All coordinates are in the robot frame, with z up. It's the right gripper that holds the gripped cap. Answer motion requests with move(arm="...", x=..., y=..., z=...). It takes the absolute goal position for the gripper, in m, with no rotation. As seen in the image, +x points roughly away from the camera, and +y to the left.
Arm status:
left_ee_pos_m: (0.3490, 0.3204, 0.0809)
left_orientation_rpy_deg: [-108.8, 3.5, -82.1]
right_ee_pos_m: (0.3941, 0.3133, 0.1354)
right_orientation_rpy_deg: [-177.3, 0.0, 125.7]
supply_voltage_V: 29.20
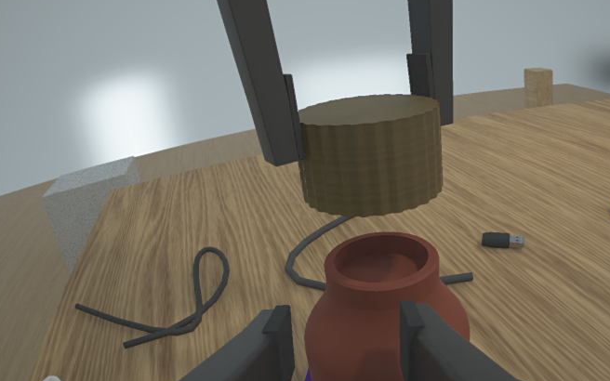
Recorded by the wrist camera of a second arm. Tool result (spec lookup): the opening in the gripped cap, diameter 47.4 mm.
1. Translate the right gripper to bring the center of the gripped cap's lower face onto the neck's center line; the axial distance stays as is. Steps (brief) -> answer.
Now at (0.3941, 0.3133, 0.1354)
Move by (-0.0016, -0.0010, 0.0000)
x: 0.3941 - 0.0016 = 0.3925
y: 0.3133 - 0.0010 = 0.3123
z: 0.1354 + 0.0000 = 0.1354
Answer: move(arm="right", x=0.3925, y=0.3123, z=0.1354)
